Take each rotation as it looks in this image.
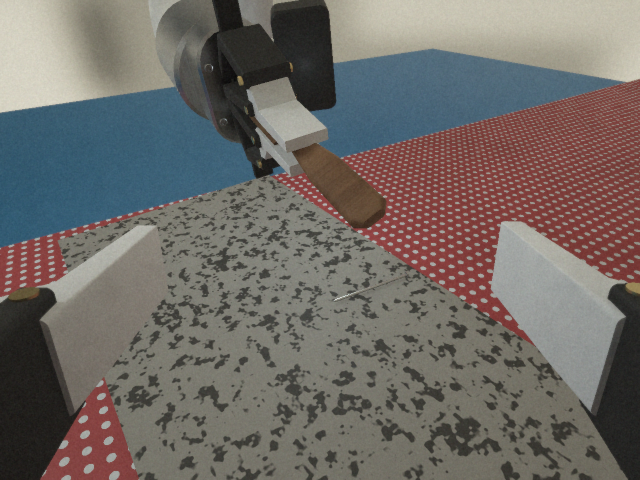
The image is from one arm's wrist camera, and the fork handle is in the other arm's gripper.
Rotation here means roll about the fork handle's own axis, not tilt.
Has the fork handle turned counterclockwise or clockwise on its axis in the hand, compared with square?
counterclockwise
